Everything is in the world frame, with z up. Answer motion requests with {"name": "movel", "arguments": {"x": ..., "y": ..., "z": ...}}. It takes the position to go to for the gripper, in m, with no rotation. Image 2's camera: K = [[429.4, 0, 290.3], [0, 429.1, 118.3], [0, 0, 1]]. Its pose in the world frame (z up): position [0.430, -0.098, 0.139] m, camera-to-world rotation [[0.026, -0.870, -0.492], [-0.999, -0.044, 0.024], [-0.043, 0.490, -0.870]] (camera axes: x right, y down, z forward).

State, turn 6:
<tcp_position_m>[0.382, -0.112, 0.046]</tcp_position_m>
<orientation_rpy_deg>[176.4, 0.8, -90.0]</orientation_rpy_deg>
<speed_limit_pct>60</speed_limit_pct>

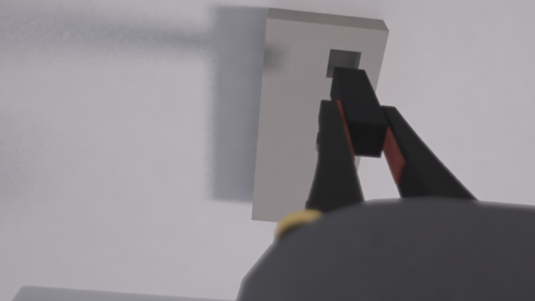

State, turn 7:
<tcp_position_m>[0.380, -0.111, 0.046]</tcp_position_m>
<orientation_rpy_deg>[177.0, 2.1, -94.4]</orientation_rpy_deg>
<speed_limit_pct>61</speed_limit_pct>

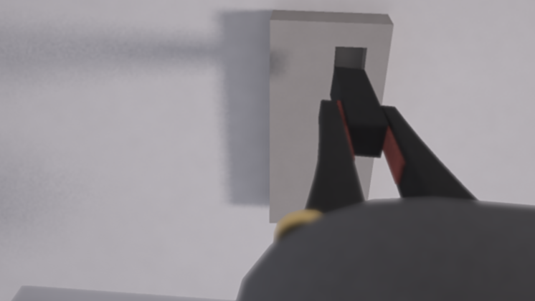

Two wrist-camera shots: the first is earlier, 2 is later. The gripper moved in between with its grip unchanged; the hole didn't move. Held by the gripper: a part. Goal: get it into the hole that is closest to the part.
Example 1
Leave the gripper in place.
{"name": "movel", "arguments": {"x": 0.380, "y": -0.111, "z": 0.046}}
